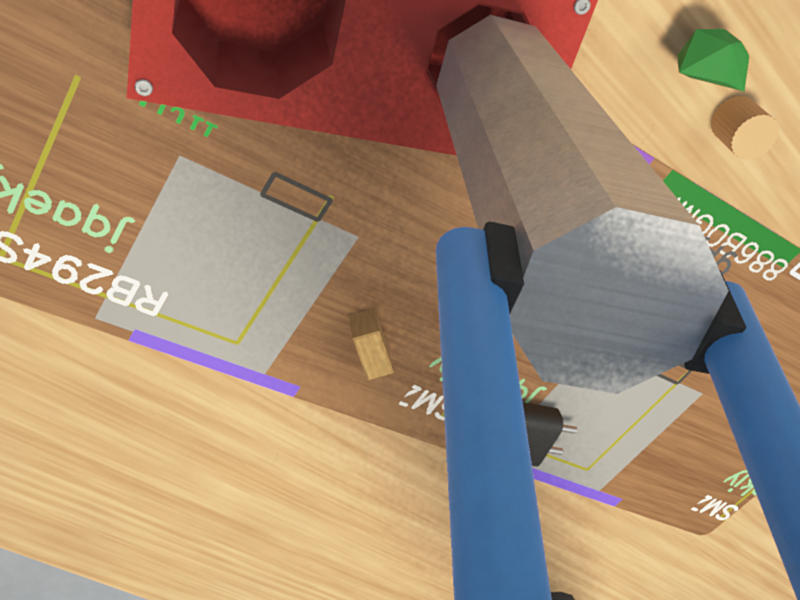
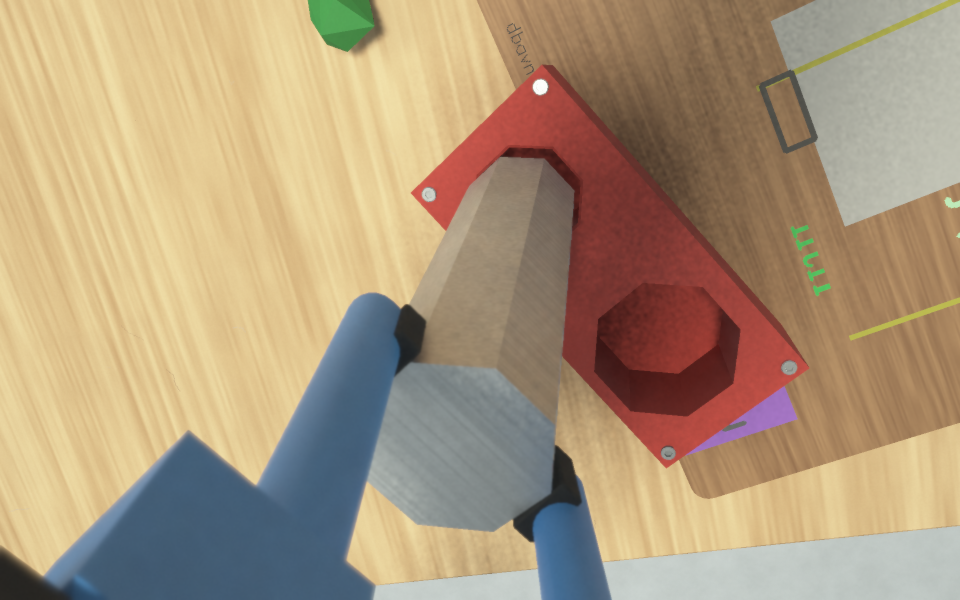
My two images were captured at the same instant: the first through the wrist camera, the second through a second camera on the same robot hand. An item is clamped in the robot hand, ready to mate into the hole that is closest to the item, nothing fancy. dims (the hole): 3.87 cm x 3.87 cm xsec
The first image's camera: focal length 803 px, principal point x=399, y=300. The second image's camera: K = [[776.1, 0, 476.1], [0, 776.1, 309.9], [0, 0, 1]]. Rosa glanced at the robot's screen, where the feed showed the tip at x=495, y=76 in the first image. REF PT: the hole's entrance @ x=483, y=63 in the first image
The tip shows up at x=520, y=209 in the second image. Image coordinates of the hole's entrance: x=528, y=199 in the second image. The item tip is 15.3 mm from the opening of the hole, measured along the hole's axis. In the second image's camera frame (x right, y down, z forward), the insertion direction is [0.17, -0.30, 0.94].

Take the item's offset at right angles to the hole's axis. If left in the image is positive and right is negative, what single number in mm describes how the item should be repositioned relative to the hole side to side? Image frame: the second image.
-1.1 mm

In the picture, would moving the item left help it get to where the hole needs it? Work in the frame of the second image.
No

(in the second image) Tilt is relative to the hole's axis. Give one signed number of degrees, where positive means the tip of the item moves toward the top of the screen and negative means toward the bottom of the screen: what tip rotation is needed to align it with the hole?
-8

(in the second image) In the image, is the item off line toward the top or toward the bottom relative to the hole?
Toward the bottom

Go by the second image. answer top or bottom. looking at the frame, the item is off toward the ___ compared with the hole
bottom

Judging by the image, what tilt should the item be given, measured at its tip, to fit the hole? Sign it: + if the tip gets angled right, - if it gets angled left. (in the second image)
2°

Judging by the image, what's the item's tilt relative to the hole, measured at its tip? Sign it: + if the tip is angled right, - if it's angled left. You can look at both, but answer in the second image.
-2°
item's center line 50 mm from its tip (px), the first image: x=521, y=125
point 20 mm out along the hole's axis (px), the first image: x=497, y=85
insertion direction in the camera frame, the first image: [-0.15, -0.60, 0.78]
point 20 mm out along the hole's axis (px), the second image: x=522, y=208
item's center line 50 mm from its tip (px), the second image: x=506, y=260
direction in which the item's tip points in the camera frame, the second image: [0.14, -0.43, 0.89]
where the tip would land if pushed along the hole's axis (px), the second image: x=525, y=202
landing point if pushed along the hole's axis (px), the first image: x=485, y=59

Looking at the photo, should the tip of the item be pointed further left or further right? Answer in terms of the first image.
It should be pointed further left.

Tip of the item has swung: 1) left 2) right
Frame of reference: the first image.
2

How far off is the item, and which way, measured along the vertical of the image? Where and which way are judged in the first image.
1.4 mm toward the top

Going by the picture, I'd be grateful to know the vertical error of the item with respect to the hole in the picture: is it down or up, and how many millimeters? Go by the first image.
Up, 1.4 mm

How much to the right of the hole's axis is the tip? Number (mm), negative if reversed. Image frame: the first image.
+0.4

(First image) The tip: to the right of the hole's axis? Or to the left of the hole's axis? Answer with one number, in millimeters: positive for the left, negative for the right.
-0.4
